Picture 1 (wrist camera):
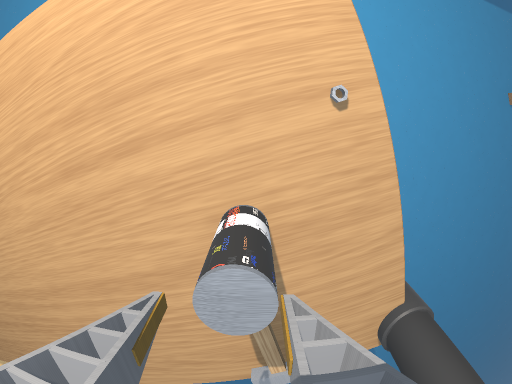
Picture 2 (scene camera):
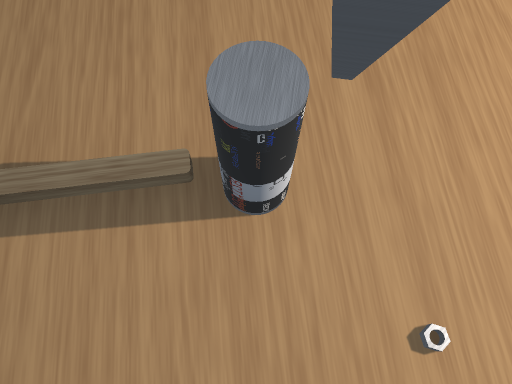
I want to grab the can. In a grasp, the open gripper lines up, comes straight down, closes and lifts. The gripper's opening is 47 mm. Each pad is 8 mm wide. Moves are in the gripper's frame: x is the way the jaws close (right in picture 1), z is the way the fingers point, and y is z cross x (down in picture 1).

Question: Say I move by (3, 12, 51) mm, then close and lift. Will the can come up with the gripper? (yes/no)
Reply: no
